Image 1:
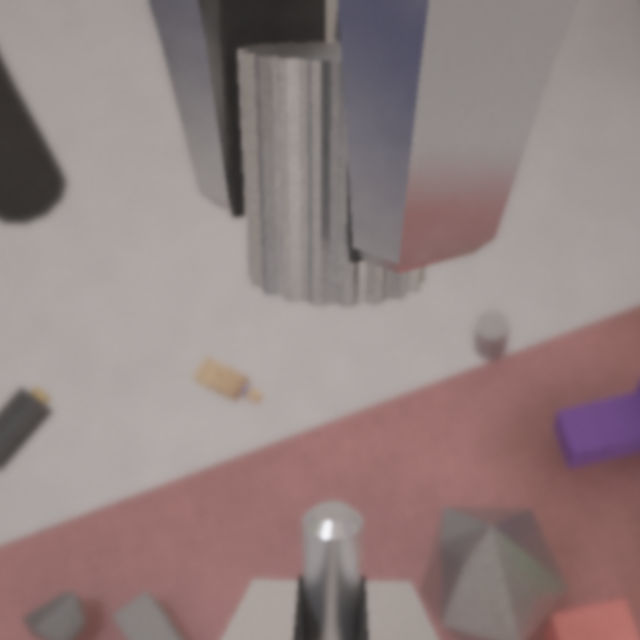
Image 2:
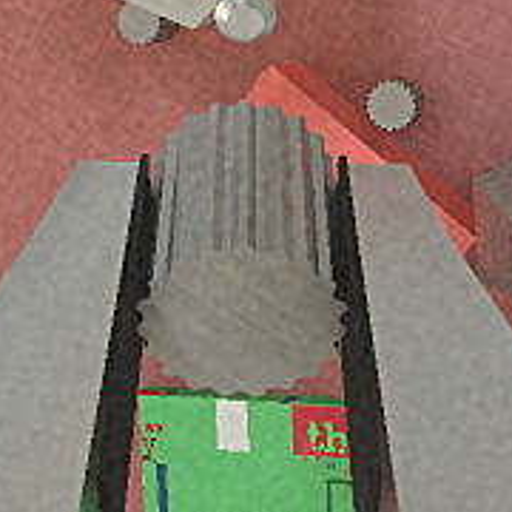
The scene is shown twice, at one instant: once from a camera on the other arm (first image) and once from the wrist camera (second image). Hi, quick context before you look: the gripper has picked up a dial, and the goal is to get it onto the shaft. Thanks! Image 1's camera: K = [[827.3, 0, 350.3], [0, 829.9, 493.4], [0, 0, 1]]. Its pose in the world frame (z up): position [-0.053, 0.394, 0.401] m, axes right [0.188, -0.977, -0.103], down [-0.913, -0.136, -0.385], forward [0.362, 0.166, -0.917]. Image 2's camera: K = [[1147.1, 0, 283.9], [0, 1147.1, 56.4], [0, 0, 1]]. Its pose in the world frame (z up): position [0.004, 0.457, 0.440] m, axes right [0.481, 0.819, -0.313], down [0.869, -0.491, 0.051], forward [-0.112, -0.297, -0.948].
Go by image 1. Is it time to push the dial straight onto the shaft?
Yes. It's lined up and straight, so slide it straight on.
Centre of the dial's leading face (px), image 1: x=337, y=276
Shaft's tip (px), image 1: x=333, y=511
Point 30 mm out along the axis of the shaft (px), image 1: x=336, y=276
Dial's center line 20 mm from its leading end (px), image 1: x=339, y=64
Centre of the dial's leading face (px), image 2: x=243, y=173
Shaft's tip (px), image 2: x=245, y=23
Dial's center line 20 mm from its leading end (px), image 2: x=242, y=315
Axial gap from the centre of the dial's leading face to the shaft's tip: 30 mm
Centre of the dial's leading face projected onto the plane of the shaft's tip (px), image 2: x=245, y=23
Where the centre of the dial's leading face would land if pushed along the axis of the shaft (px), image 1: x=333, y=511
